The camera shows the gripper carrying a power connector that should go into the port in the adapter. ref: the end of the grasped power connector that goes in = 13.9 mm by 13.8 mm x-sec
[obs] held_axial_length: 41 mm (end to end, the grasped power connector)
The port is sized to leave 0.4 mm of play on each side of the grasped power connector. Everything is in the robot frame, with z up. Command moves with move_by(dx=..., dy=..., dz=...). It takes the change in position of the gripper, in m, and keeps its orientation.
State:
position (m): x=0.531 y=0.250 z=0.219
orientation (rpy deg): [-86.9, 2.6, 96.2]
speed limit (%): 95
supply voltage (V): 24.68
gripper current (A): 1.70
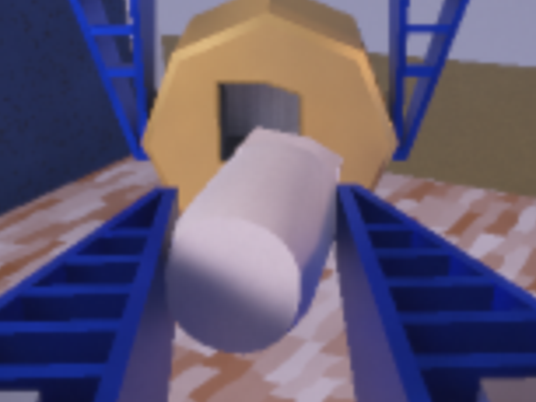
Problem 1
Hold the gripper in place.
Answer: move_by(dx=0.000, dy=0.000, dz=0.000)

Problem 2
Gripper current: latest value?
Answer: 1.70 A
